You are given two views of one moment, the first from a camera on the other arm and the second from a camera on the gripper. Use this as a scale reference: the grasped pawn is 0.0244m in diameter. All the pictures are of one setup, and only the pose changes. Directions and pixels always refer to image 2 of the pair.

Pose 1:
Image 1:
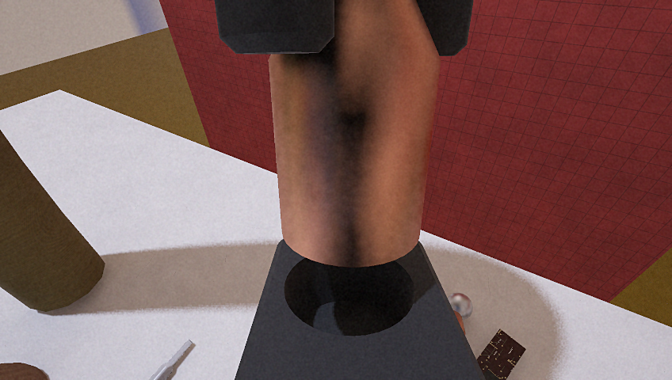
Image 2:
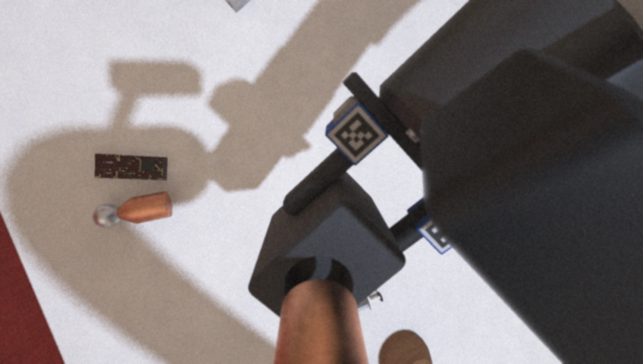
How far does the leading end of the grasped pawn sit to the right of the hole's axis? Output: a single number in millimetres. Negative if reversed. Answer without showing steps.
0.0
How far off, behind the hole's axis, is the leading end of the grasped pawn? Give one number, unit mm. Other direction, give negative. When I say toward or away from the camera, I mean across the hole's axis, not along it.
0.0
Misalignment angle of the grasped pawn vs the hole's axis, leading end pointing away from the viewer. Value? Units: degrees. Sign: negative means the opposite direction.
0
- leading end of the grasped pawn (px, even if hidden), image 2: (319, 311)
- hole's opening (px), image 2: (318, 287)
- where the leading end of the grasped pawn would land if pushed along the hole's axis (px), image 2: (318, 287)
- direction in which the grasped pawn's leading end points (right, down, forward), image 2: [-0.03, -0.28, 0.96]

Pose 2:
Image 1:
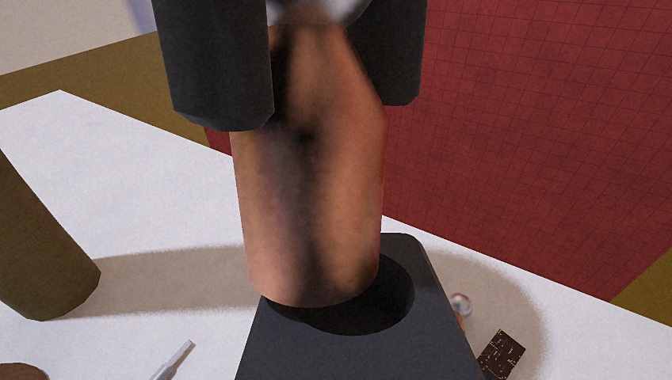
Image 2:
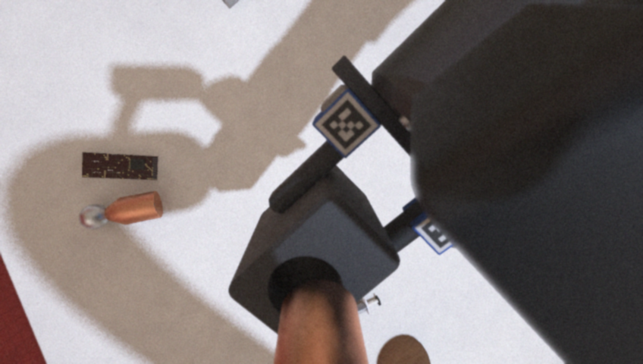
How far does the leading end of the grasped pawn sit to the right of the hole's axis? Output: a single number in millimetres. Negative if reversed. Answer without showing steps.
4.7
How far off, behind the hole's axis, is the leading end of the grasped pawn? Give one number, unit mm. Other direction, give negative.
4.9
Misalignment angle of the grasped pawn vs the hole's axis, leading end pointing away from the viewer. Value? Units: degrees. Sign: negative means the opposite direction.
0
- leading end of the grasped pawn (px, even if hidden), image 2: (319, 311)
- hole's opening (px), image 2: (305, 289)
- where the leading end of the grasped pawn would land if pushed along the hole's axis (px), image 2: (319, 302)
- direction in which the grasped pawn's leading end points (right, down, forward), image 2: [-0.03, -0.27, 0.96]

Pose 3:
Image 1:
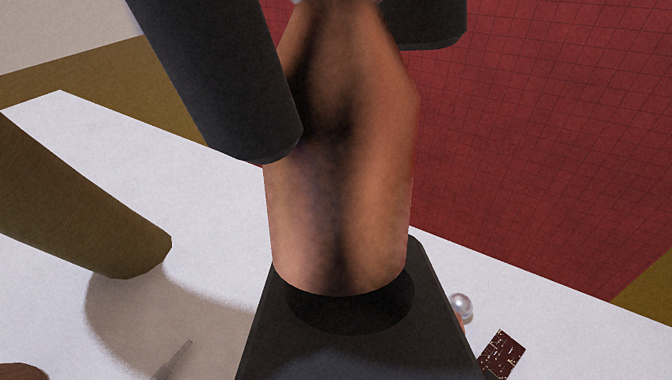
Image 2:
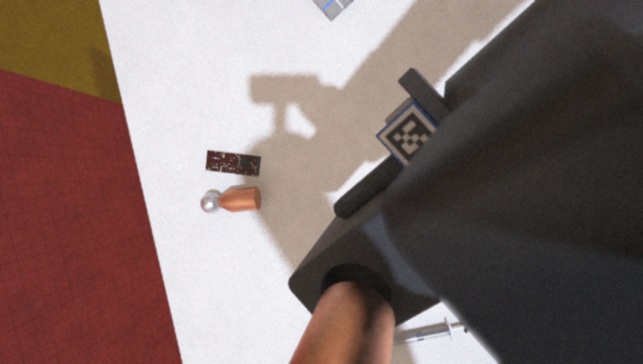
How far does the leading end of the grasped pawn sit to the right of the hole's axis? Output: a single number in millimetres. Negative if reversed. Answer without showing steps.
1.9
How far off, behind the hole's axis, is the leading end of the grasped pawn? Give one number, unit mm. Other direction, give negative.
0.8
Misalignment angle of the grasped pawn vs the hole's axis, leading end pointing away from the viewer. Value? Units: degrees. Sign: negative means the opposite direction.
0
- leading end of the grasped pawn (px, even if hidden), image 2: (355, 315)
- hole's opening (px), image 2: (355, 296)
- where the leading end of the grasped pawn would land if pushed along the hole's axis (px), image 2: (359, 300)
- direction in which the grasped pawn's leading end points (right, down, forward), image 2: [0.30, -0.26, 0.92]

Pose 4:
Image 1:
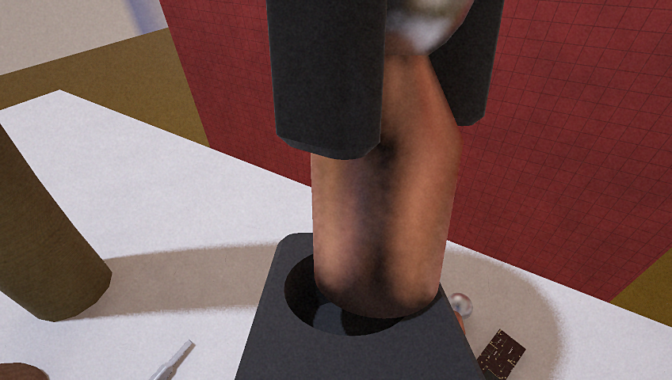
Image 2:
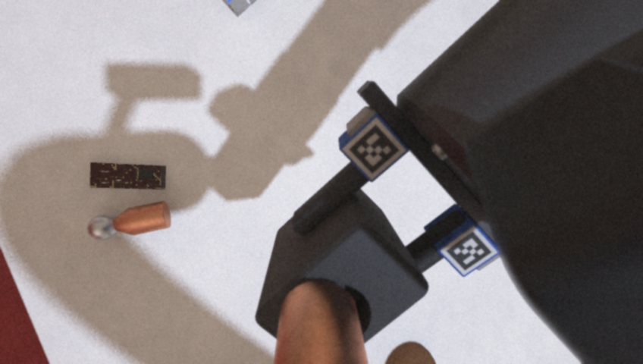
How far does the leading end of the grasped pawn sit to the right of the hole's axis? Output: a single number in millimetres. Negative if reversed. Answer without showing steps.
-4.7
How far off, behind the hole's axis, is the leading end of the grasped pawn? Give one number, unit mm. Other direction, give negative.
-2.9
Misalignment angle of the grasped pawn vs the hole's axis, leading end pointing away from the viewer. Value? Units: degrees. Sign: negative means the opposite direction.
1
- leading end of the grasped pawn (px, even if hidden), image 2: (318, 312)
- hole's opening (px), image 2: (333, 316)
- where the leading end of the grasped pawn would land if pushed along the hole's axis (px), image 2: (318, 310)
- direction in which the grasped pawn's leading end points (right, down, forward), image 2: [-0.04, -0.26, 0.96]

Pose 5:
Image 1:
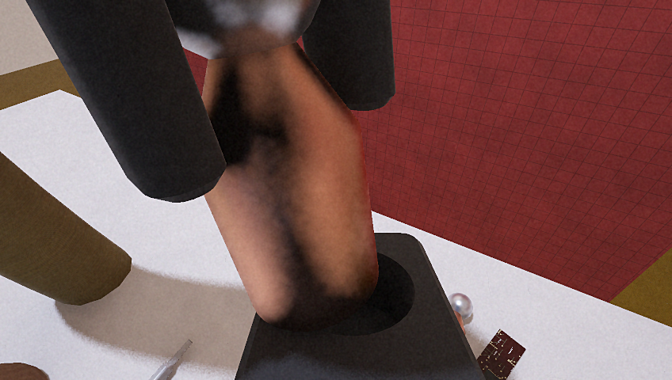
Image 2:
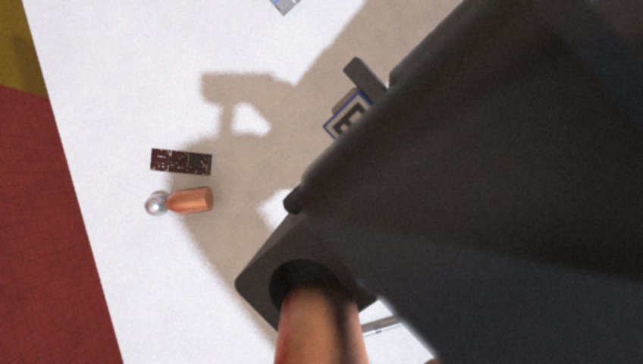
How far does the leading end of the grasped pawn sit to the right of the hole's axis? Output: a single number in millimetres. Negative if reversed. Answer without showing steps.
6.2
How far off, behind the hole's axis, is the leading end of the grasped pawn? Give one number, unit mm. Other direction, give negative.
2.5
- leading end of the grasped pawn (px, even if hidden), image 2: (319, 311)
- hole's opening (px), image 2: (305, 293)
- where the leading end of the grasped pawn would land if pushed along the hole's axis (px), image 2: (320, 305)
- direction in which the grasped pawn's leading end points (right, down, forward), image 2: [-0.03, -0.28, 0.96]

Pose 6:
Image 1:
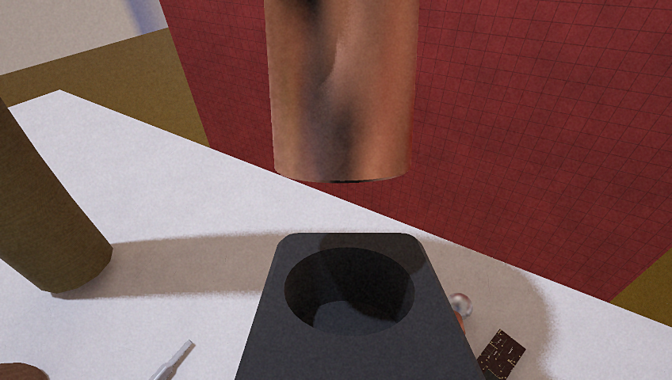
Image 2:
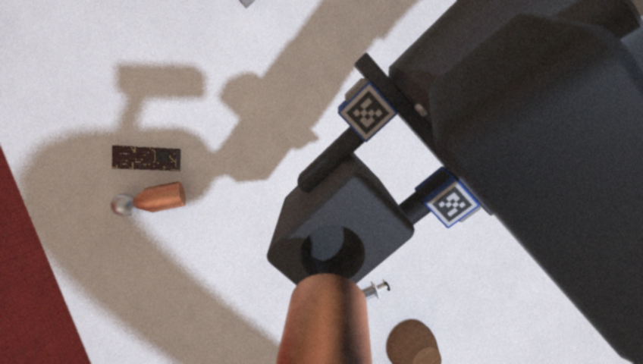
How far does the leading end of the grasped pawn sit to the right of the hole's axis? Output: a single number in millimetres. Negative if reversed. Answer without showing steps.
-2.8
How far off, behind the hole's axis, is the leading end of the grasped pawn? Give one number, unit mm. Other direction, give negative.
4.2
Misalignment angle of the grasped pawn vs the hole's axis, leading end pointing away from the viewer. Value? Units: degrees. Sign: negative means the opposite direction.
-5
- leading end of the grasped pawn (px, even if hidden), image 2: (328, 303)
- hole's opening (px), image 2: (332, 255)
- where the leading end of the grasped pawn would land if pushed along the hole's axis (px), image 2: (326, 265)
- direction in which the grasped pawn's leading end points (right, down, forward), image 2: [0.07, -0.38, 0.92]
